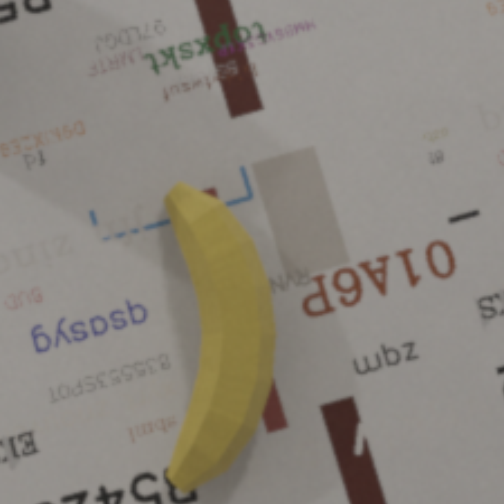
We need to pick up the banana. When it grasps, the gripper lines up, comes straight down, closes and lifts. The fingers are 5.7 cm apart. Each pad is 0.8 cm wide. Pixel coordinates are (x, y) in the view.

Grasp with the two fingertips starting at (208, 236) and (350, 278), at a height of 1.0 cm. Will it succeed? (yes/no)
no
